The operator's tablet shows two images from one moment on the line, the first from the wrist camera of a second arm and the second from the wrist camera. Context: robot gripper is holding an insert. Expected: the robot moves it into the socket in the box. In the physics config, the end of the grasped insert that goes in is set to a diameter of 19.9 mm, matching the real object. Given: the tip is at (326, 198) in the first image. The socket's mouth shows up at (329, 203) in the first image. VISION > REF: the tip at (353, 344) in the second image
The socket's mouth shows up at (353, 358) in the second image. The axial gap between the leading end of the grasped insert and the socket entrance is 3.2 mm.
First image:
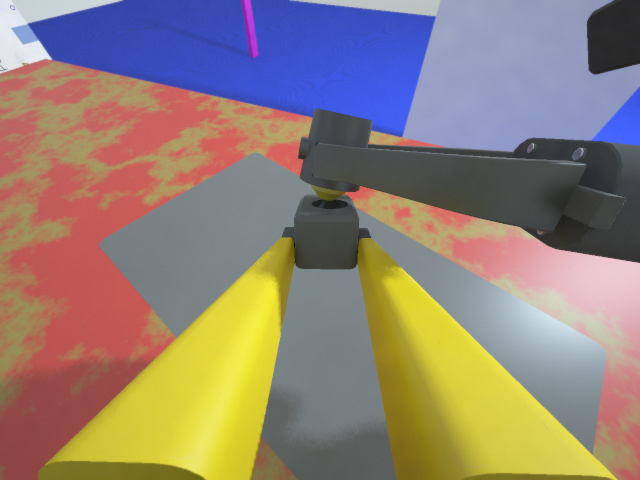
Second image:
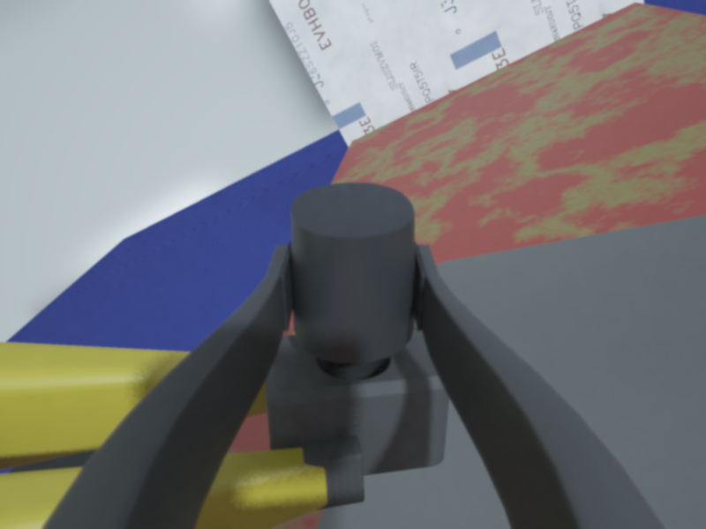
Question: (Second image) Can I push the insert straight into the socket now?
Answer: Not yet. Tilt the insert's rear end 11° away from the viewer, pivoting on its tip. Shift the insert 0.2 cm toward the viewer. Then push it straight in.
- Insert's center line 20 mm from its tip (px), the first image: (334, 161)
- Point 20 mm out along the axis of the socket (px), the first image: (330, 166)
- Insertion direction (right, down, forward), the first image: [0.00, 0.92, 0.39]
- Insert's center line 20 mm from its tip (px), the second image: (352, 286)
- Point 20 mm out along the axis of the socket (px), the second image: (353, 292)
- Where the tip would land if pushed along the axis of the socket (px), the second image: (353, 354)
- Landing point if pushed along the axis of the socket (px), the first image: (326, 203)
